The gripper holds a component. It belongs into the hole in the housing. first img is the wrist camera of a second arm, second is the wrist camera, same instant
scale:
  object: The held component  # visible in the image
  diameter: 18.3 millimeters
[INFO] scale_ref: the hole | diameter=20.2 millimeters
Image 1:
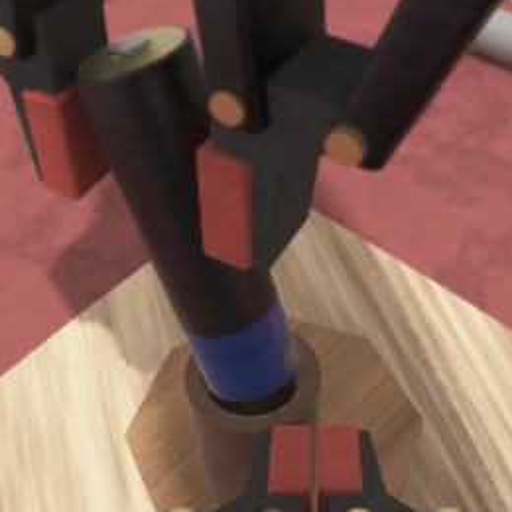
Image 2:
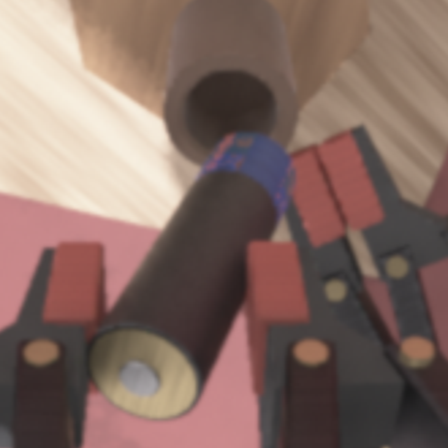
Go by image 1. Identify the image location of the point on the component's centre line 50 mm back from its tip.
(163, 138)
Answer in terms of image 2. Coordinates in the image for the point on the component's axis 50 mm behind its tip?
(174, 316)
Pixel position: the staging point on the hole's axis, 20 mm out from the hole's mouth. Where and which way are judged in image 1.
(246, 311)
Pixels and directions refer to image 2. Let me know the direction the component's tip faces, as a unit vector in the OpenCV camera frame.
[0.31, -0.44, 0.84]
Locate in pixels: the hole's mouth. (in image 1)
(252, 373)
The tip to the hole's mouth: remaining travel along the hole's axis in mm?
13 mm
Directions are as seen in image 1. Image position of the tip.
(252, 366)
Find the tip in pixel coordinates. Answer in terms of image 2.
(252, 172)
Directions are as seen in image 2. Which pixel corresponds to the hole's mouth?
(230, 115)
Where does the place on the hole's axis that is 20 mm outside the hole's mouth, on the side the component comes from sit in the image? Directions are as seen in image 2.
(231, 162)
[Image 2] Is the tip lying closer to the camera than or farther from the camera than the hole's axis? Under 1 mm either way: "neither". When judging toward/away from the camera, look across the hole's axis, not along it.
Farther
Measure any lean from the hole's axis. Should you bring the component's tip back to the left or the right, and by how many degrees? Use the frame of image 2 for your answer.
The left, 16°
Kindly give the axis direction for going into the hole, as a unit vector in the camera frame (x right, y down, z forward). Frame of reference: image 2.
[0.04, -0.49, 0.87]
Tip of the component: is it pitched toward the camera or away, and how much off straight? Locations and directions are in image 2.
Away, 3°
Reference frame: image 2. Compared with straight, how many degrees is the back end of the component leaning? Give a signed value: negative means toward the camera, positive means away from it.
-3°
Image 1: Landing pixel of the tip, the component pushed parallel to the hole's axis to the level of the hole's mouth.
(255, 403)
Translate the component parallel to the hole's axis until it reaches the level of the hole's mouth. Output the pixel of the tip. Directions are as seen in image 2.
(250, 142)
